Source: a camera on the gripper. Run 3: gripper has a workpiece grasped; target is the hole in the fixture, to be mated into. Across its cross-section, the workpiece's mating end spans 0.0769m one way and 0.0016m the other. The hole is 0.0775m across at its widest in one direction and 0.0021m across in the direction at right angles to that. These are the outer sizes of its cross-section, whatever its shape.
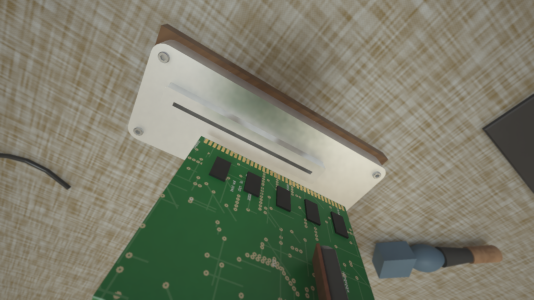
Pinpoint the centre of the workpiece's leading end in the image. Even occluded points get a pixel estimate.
(277, 174)

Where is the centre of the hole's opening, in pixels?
(248, 141)

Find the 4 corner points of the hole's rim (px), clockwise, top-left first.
(176, 103), (310, 171), (308, 173), (174, 106)

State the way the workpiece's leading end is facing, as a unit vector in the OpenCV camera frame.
[0.06, -0.50, 0.86]

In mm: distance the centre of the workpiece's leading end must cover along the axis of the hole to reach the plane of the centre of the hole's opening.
14.4 mm

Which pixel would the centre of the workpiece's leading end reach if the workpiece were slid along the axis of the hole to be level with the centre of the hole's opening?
(276, 157)

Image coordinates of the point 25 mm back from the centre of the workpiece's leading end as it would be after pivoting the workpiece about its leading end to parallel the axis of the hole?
(280, 216)

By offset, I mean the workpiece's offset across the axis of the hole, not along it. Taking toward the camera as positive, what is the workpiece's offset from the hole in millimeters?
-9.0 mm

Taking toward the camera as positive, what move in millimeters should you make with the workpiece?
9.0 mm

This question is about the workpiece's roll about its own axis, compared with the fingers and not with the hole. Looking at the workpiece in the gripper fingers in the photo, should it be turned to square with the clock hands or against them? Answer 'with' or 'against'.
against

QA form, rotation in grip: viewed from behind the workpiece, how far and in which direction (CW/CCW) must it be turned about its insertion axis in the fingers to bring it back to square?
27° CCW

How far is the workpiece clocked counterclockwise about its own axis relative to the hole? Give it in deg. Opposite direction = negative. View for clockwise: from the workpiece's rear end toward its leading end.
+2

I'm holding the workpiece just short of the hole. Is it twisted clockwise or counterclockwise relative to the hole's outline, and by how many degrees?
Counterclockwise, 2 degrees.

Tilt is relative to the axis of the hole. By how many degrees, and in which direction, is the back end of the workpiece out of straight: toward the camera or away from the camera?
2°, toward the camera
